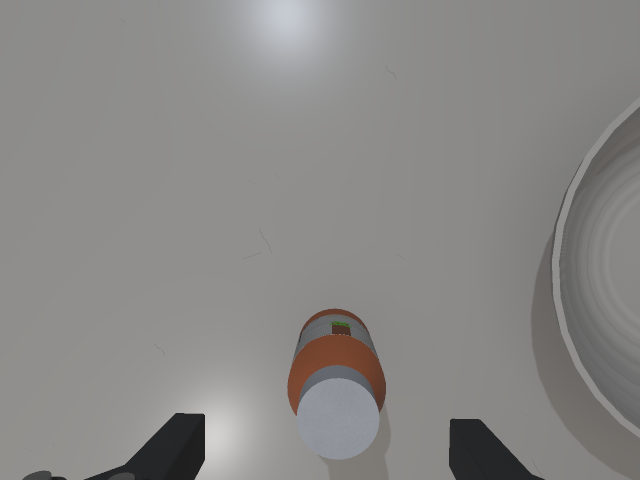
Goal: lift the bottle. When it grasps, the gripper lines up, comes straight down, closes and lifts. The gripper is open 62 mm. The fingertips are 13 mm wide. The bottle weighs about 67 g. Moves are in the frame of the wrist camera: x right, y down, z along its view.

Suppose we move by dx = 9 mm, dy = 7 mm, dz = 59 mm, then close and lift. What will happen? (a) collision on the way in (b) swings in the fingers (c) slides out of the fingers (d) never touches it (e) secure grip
e
